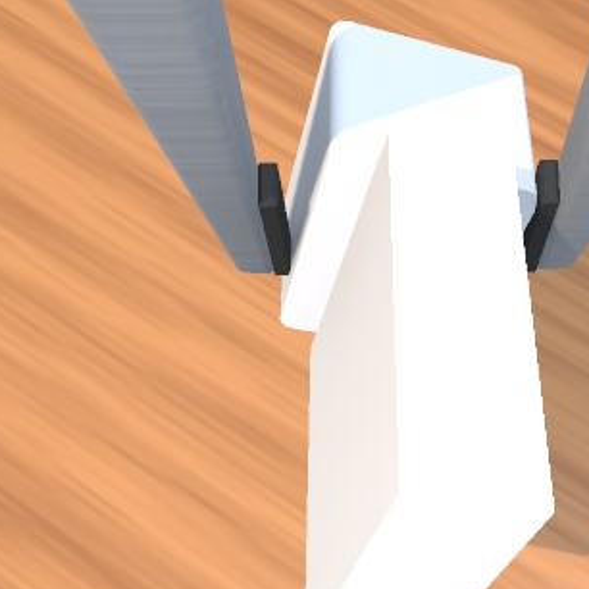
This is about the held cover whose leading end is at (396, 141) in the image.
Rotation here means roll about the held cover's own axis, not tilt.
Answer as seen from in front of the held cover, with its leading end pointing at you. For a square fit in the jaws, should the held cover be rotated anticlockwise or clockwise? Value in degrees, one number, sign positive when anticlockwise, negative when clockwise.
-17

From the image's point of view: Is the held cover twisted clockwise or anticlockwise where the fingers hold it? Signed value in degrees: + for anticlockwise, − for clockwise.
-17

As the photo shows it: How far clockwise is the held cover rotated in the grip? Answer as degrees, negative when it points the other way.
17
